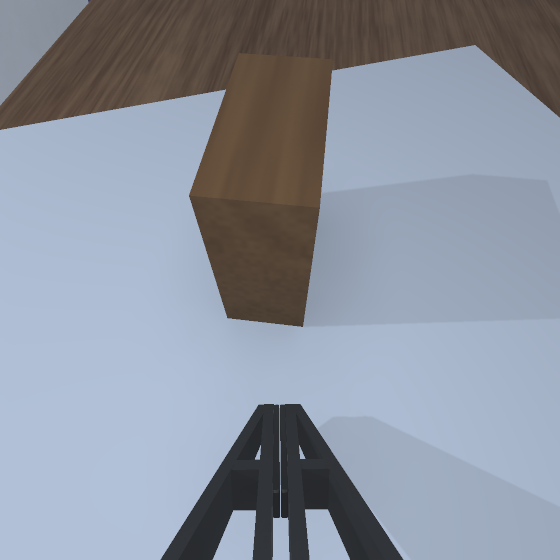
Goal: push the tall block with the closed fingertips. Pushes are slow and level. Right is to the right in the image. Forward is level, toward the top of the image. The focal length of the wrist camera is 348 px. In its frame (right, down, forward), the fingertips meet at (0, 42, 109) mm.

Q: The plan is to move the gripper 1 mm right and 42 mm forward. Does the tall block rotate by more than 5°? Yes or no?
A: No

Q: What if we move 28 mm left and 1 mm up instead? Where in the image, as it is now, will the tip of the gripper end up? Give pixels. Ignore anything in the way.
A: (188, 414)
